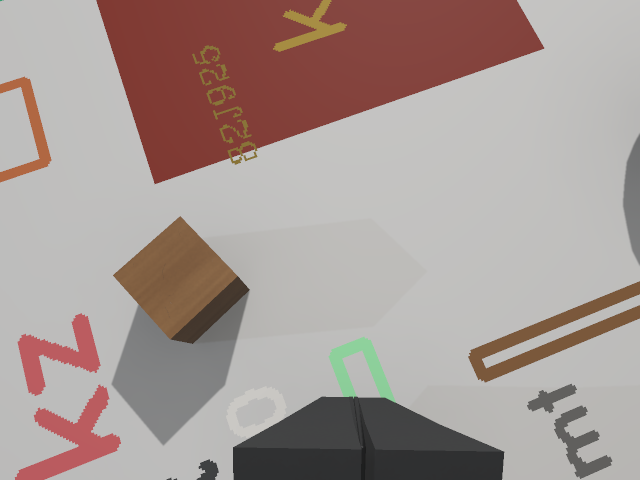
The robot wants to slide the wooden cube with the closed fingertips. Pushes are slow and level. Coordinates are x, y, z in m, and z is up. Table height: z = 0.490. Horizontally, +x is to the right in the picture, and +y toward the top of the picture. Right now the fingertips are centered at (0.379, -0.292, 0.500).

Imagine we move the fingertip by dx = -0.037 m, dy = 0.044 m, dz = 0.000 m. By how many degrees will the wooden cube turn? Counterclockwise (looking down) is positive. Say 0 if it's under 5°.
34
